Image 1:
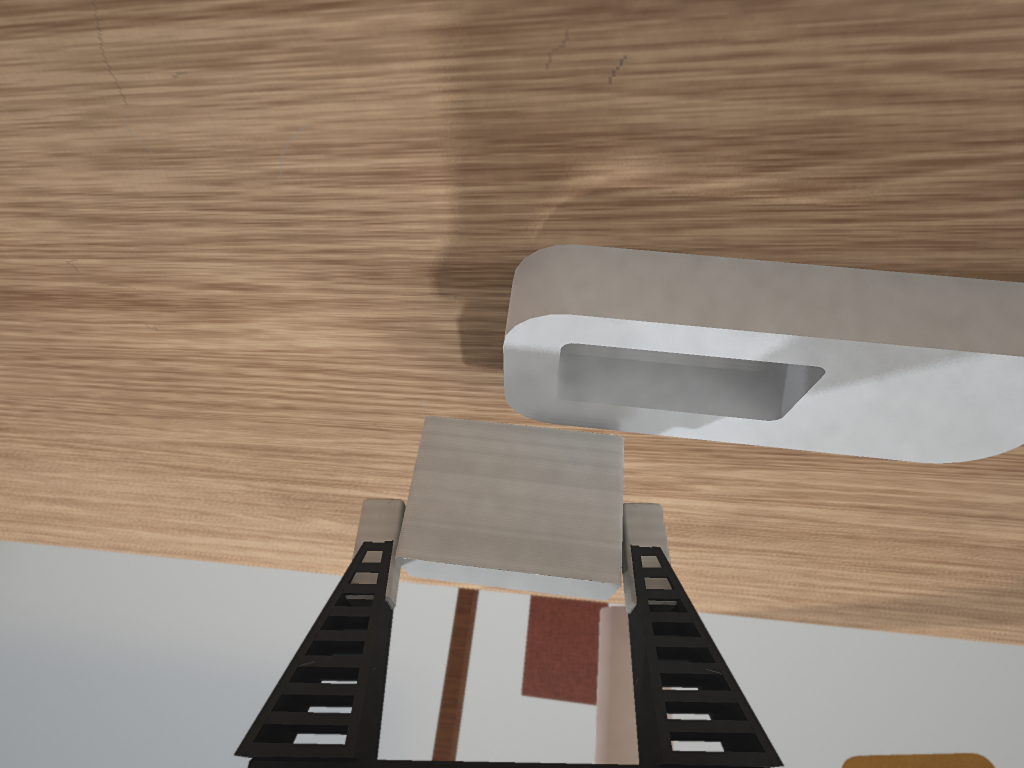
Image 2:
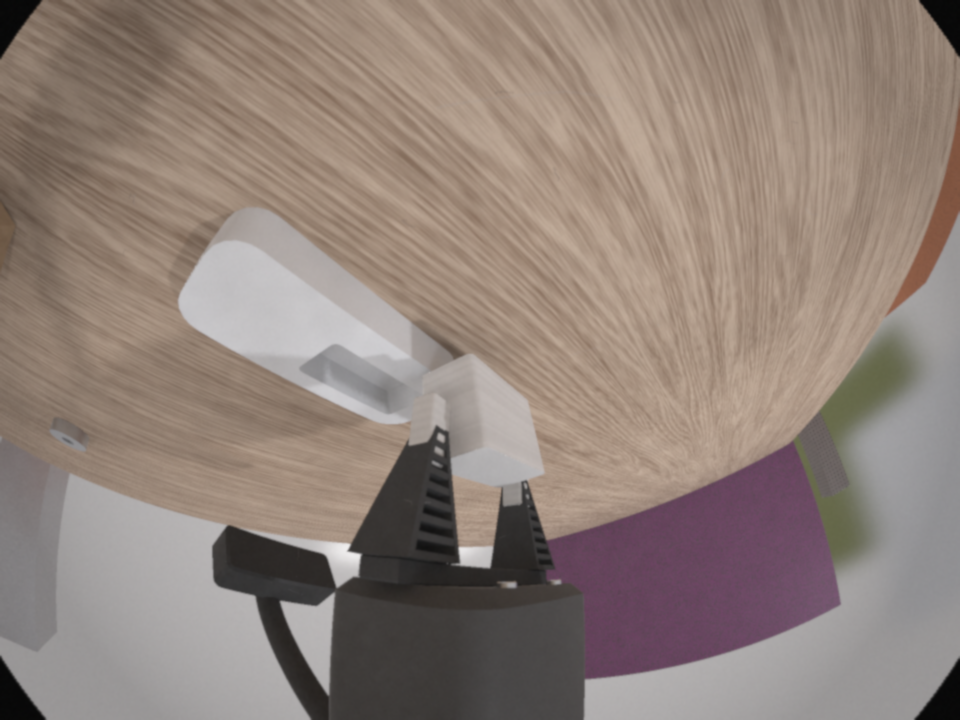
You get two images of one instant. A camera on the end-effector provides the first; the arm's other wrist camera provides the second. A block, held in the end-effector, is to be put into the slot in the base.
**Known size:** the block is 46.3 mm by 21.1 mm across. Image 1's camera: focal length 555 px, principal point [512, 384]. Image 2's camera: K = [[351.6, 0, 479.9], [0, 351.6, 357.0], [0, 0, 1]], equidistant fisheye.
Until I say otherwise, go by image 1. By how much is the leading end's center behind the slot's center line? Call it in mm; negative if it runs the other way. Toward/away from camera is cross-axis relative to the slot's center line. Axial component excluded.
27.9
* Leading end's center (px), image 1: [523, 443]
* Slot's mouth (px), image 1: [678, 385]
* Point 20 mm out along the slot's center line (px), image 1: [681, 482]
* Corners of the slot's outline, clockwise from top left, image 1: [561, 341], [830, 367], [778, 421], [553, 399]
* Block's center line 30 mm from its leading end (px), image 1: [508, 569]
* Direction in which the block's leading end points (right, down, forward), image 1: [0.12, -0.87, 0.49]
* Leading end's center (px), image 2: [480, 390]
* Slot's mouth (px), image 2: [365, 384]
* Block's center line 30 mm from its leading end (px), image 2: [492, 465]
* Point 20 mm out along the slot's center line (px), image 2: [364, 435]
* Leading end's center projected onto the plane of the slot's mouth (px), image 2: [479, 385]
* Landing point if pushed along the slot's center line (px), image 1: [524, 434]

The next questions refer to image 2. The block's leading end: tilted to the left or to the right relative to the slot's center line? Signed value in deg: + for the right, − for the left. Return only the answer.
0

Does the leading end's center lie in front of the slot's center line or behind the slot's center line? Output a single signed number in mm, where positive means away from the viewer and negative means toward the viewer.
5.3

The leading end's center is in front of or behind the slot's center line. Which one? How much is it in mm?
Behind, 5.3 mm
